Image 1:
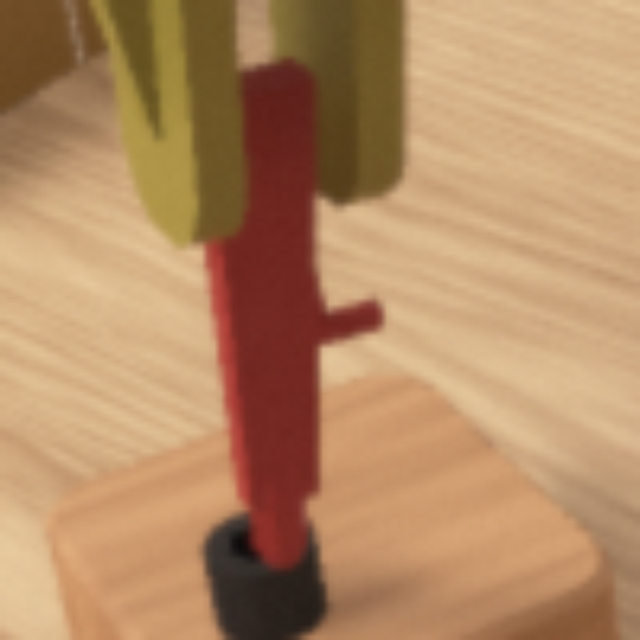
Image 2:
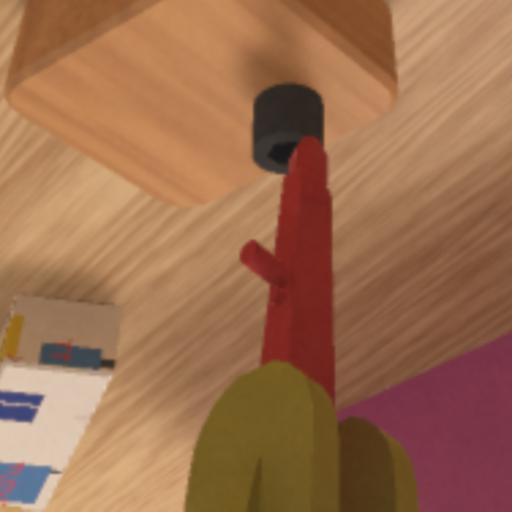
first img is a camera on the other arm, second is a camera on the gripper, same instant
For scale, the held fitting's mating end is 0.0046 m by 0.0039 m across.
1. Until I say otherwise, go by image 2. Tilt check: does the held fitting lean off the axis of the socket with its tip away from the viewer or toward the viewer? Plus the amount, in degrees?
away, 4°

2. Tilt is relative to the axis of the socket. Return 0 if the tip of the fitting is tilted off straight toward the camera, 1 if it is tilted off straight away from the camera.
1

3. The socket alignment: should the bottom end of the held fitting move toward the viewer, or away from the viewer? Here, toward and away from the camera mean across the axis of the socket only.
away

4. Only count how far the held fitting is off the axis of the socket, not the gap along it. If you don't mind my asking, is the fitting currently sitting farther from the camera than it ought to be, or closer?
closer

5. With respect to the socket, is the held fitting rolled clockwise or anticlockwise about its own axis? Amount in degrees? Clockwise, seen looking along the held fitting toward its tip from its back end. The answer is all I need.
0°

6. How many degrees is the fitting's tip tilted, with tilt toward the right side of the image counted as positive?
3°
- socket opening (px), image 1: (259, 541)
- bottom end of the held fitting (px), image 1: (282, 560)
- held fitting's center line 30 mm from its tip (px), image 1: (257, 196)
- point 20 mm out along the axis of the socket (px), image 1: (217, 314)
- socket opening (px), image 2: (288, 153)
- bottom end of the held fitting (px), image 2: (309, 142)
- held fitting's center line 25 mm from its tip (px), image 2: (298, 360)
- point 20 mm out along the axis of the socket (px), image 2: (286, 328)
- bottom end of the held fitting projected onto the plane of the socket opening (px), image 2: (309, 140)
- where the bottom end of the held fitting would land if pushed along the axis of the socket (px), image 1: (283, 562)

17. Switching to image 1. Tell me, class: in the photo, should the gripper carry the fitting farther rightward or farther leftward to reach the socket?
It should carry it farther leftward.
